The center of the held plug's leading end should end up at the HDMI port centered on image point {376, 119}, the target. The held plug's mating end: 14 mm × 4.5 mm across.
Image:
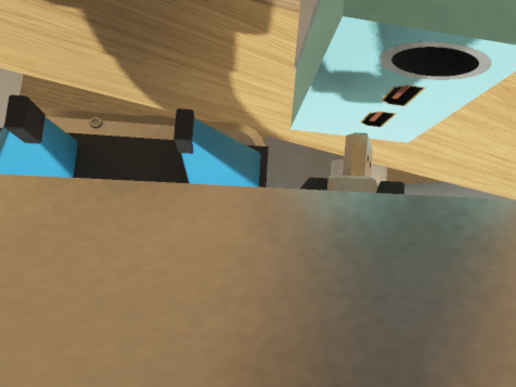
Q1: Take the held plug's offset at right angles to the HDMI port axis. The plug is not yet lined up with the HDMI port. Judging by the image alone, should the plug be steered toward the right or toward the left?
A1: Toward the right
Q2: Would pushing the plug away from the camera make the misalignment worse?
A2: No
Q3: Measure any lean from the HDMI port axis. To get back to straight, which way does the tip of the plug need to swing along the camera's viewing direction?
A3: Toward the camera
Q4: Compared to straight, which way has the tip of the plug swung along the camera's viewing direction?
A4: Away from the camera
